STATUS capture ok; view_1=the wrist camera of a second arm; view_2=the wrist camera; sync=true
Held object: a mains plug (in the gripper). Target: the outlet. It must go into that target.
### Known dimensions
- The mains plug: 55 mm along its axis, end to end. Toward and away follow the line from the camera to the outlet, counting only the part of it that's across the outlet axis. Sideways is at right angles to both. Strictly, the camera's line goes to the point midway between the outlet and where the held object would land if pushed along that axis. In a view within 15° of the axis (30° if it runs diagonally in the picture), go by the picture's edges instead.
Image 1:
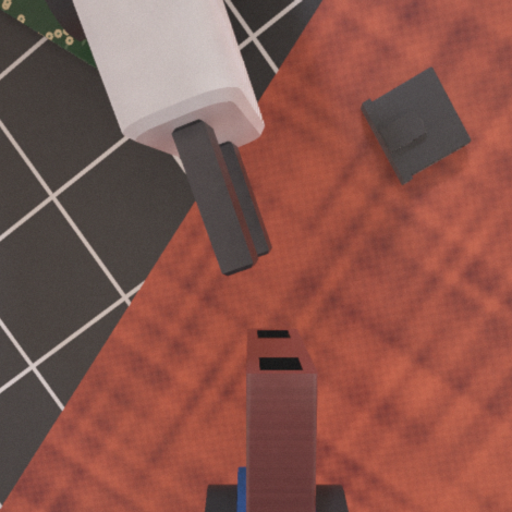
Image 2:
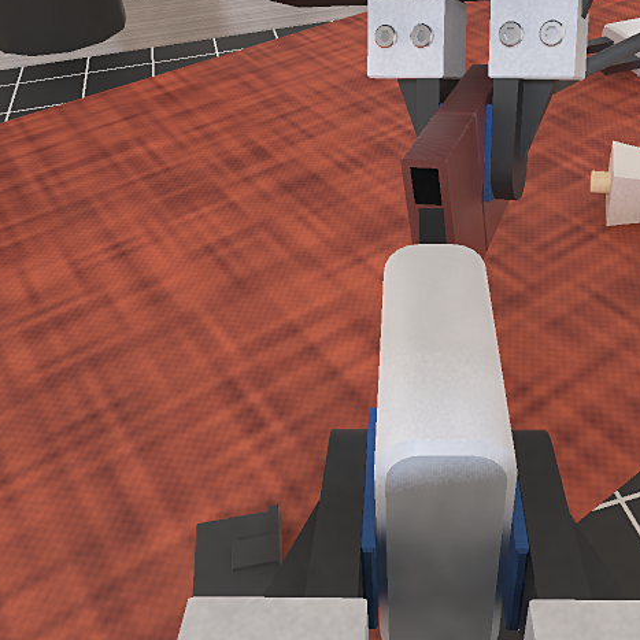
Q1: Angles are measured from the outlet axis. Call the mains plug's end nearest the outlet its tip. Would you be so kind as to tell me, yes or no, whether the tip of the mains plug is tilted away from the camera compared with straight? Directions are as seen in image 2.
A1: Yes
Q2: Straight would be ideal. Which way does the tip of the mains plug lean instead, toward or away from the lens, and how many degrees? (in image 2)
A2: Away from the lens, 10°
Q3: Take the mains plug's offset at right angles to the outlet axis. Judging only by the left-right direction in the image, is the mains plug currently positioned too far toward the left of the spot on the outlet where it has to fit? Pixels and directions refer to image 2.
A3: No
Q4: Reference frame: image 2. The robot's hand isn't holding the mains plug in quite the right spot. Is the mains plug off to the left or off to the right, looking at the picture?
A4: It's off to the right.
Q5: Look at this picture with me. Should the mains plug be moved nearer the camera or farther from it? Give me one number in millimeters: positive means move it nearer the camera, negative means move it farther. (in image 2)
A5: -1.8 mm
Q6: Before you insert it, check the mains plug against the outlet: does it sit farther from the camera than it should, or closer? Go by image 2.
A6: Closer
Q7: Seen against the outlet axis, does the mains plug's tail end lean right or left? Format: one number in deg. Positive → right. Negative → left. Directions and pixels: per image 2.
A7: +17
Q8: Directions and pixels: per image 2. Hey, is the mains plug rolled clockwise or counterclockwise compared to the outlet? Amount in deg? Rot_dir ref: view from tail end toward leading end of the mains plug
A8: 7 degrees clockwise
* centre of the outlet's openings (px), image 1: (276, 346)
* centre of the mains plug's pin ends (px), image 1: (252, 262)
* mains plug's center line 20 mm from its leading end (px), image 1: (204, 124)
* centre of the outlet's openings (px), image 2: (432, 237)
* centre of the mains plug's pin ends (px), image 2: (429, 277)
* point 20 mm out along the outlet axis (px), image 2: (396, 302)
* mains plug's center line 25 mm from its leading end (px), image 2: (434, 378)
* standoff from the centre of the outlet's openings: 0.0124 m
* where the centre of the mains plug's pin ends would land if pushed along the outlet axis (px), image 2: (450, 238)
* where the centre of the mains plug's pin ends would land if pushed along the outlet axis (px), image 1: (252, 347)
